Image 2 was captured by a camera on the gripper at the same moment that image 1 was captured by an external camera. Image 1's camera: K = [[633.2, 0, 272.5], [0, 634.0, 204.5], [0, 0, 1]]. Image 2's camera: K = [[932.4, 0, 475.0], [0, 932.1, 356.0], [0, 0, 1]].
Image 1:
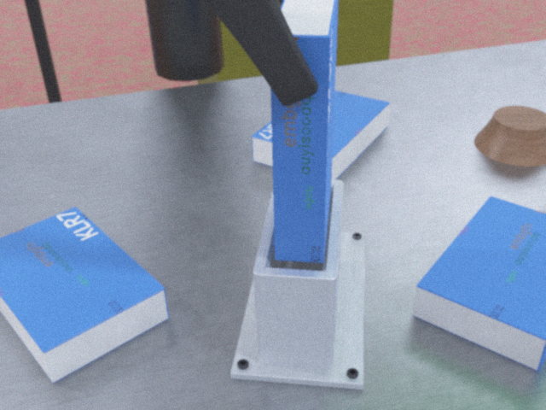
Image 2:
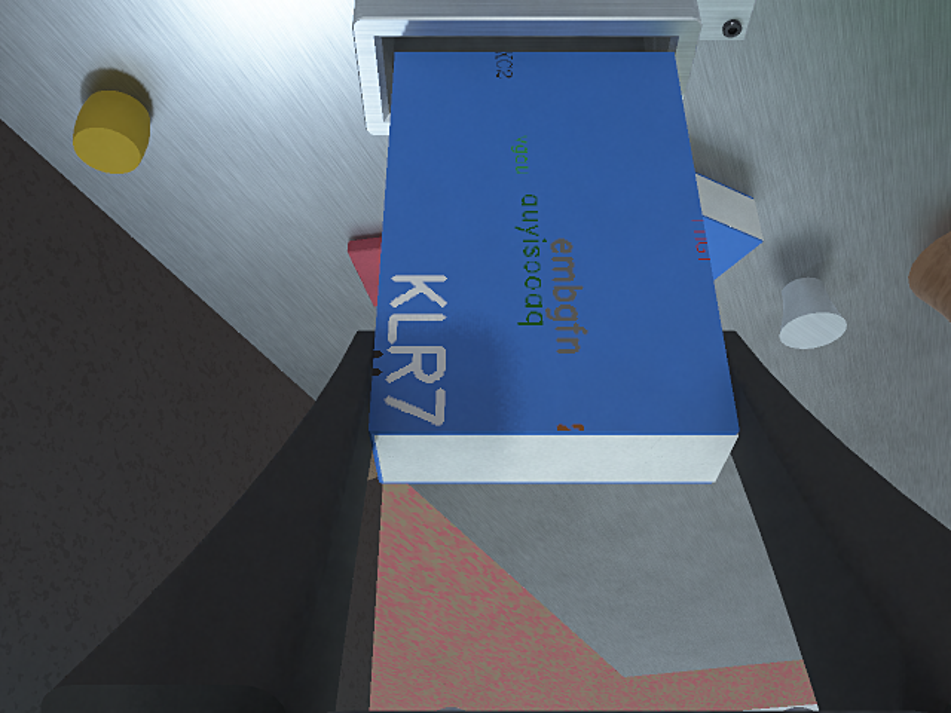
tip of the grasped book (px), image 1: [305, 219]
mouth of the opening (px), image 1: [302, 222]
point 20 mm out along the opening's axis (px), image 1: [302, 188]
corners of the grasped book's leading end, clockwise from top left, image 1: [291, 182], [330, 184], [322, 263], [276, 260]
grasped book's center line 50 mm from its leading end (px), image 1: [306, 130]
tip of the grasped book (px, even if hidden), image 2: [532, 86]
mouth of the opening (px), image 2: [524, 81]
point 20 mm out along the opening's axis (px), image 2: [526, 136]
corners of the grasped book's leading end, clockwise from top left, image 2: [396, 52], [672, 52], [658, 117], [401, 117]
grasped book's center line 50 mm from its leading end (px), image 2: [539, 236]
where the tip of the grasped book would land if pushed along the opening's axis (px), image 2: [532, 85]
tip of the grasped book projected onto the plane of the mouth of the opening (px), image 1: [305, 219]

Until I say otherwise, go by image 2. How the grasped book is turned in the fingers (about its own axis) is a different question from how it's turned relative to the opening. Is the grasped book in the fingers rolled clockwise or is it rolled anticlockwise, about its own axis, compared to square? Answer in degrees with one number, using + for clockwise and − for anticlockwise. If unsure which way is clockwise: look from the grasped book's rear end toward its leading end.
0

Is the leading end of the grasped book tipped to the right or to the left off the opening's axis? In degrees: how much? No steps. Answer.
0°

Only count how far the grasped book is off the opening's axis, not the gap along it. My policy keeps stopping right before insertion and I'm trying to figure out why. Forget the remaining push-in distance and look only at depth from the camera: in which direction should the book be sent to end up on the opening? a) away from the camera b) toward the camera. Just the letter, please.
b

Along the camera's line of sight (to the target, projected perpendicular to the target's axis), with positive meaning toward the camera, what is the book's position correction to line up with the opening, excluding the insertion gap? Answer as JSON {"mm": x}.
{"mm": 1}
